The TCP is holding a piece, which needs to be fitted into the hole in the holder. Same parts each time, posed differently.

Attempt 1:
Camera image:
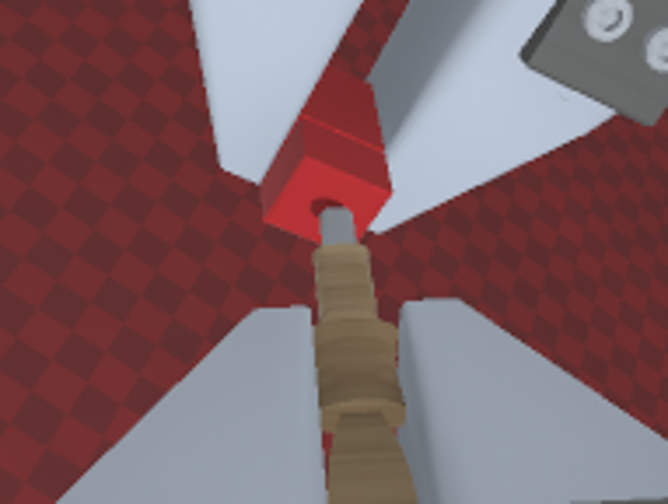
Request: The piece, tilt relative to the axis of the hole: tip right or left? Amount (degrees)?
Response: 0°
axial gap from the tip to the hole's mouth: 2.7 mm

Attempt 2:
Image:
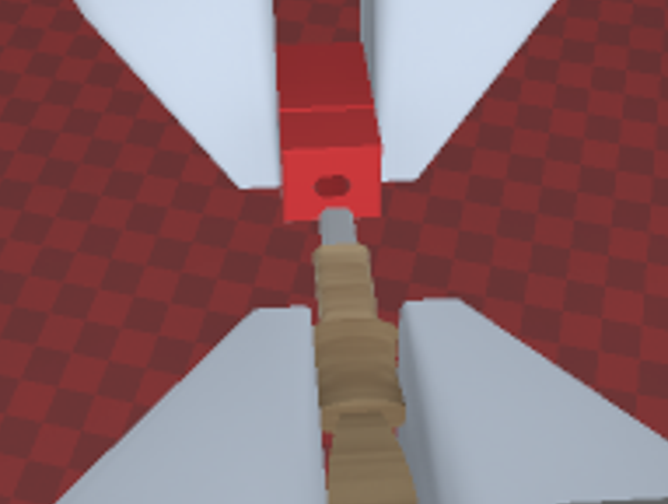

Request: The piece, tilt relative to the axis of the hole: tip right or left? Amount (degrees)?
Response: 0°
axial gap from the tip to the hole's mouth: 5.3 mm

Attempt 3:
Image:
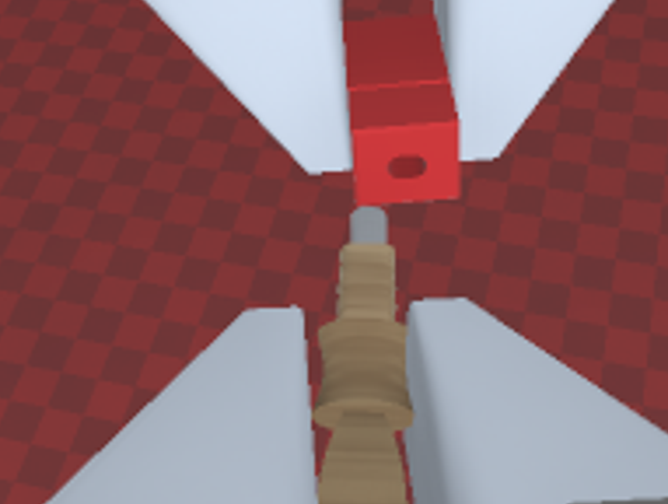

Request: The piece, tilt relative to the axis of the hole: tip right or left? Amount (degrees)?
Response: right, 4°
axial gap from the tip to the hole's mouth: 0.3 mm

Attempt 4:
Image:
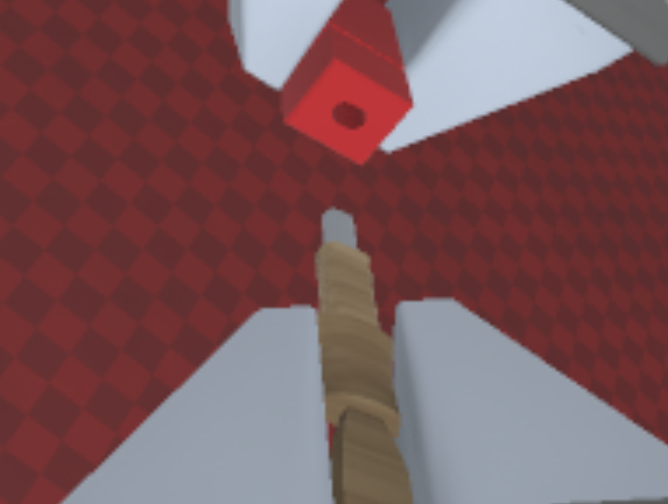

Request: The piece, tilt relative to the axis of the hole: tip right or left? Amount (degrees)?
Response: 0°
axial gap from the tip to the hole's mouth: 10.7 mm
